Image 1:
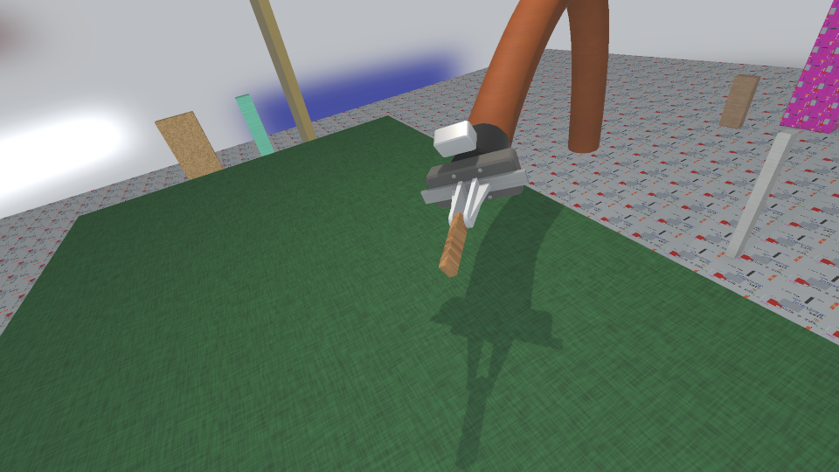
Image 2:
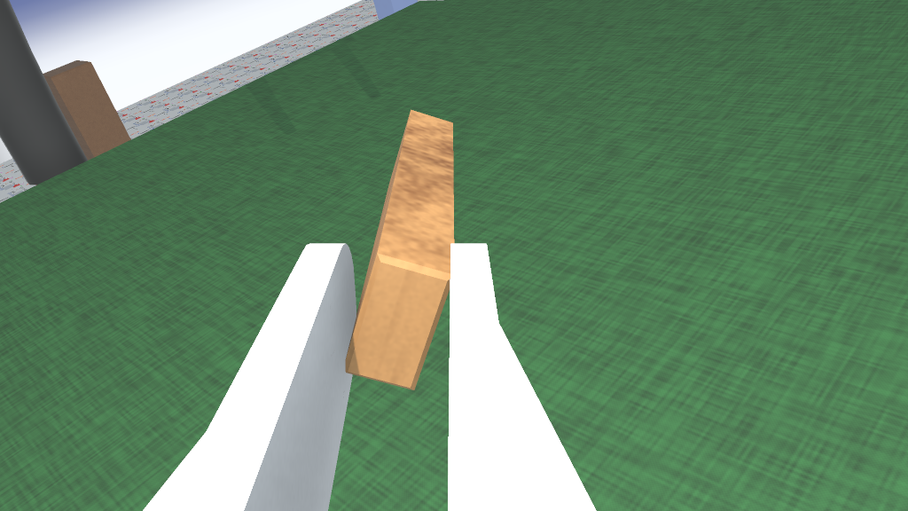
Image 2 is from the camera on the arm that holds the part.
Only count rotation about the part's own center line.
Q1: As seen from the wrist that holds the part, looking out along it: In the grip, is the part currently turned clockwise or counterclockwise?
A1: clockwise
